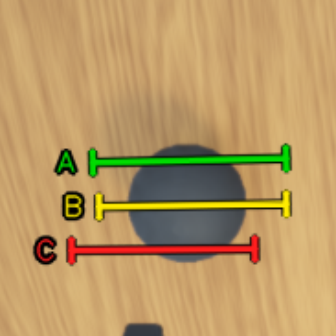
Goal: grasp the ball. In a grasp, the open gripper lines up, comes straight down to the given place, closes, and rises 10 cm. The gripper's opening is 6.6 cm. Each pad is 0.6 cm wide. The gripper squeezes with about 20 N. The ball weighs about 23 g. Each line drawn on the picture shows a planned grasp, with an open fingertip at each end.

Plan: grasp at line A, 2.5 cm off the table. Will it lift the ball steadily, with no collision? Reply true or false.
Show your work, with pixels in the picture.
Open fingertips: (92, 162) and (286, 158)
Way in: clear.
The fingers overlap it by 1.1 cm from their tips.
They meet a corner or a slope.
That's too steep for friction to hold.
Answer: false
